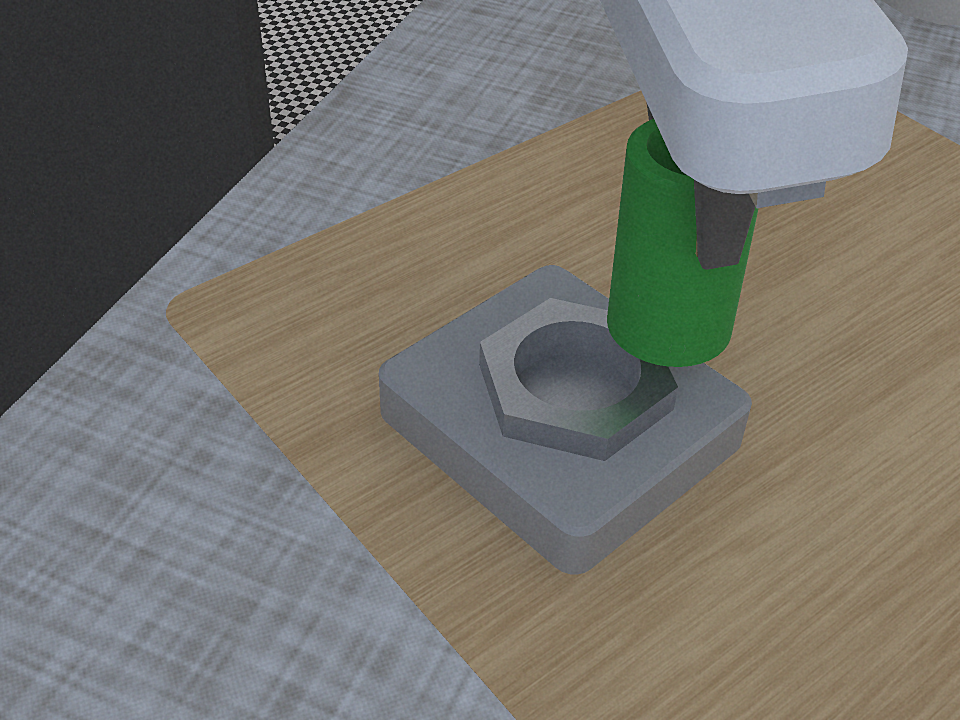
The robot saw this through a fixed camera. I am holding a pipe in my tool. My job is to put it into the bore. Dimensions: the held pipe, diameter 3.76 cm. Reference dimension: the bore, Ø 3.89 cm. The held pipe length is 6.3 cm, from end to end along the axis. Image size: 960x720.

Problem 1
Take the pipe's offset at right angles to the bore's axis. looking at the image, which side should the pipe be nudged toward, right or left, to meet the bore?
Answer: left
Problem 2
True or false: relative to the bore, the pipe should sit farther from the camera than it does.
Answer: False
